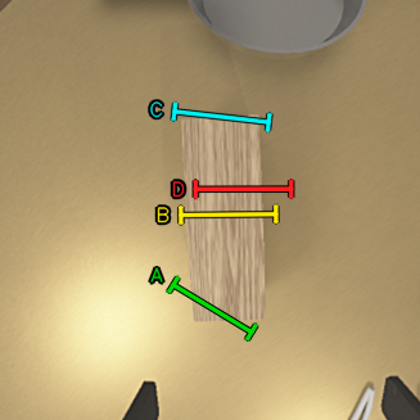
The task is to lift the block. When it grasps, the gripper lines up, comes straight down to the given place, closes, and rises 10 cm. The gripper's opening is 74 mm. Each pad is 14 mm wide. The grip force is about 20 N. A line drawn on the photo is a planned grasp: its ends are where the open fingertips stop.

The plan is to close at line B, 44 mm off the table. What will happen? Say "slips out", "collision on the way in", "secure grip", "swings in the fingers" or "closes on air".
secure grip
